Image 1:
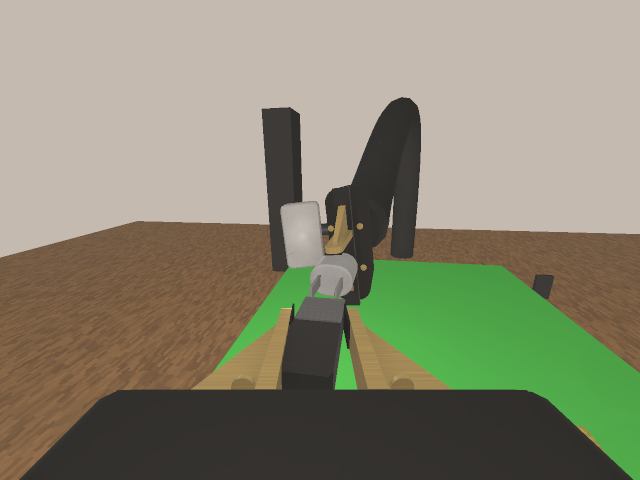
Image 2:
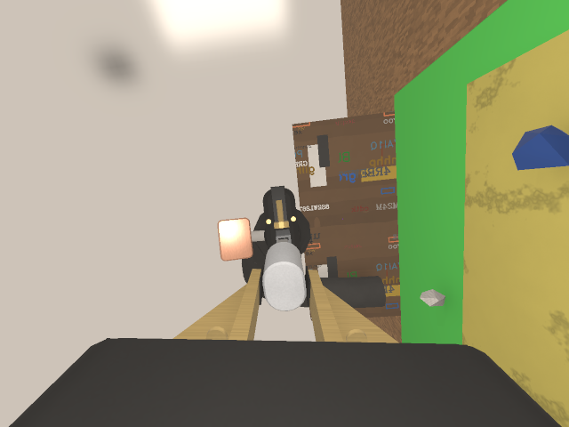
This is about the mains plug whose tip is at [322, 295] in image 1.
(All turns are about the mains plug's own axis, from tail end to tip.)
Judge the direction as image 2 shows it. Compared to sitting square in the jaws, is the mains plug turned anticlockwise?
yes
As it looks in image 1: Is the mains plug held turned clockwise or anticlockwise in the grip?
clockwise
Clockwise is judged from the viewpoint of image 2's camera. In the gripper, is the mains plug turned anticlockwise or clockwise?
anticlockwise
